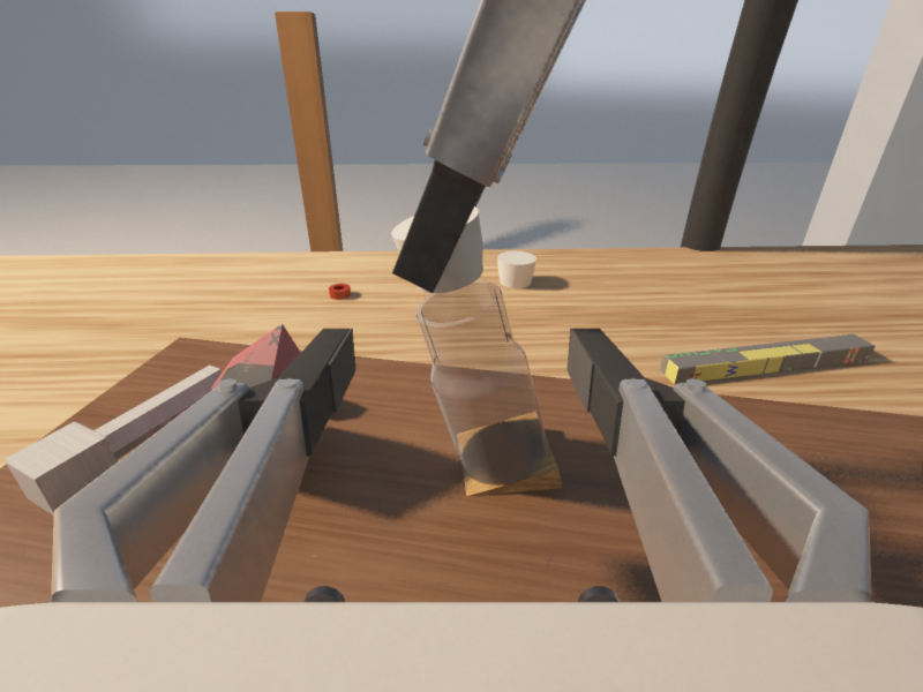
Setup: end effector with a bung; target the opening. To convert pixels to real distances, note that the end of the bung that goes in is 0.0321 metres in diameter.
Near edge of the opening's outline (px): (463, 319)
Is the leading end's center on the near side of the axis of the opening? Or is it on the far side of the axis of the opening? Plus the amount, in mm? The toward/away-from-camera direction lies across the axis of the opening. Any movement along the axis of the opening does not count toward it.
1.3 mm to the near side
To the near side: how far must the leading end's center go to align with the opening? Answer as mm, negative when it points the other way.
-1.3
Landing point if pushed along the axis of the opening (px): (458, 303)
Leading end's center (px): (450, 277)
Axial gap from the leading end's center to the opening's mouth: 12.1 mm
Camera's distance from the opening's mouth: 21.1 cm
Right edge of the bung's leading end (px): (482, 268)
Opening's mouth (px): (458, 301)
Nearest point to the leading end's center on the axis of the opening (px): (450, 275)
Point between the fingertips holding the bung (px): (431, 251)
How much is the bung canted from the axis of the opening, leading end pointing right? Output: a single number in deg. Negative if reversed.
-1
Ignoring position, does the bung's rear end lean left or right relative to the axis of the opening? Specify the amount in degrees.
1° right
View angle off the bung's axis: 67°
